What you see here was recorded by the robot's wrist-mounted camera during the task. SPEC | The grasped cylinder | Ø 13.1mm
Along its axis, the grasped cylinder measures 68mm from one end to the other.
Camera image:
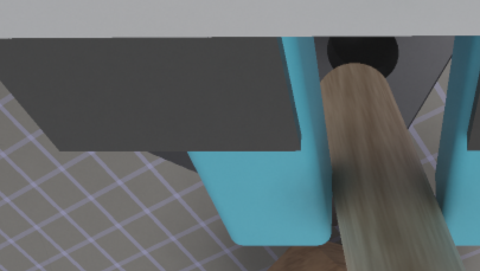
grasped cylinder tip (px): [353, 100]
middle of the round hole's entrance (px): [362, 52]
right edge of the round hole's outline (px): [397, 59]
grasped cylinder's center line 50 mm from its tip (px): [400, 256]
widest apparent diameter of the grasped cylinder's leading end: 77 px
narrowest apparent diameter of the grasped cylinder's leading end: 72 px
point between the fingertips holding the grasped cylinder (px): [383, 206]
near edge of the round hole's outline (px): [369, 18]
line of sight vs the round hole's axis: 27°
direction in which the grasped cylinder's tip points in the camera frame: [-0.12, -0.56, 0.82]
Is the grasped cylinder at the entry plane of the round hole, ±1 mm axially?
no
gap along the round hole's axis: 17.7 mm
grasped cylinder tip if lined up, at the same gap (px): [353, 100]
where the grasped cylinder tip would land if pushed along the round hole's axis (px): [362, 52]
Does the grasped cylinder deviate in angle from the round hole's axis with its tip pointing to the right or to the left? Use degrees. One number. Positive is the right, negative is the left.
-10
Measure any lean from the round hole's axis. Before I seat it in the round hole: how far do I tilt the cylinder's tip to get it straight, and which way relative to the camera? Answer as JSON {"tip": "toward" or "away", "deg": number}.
{"tip": "toward", "deg": 10}
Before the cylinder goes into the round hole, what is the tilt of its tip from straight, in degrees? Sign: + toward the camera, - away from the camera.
-10°
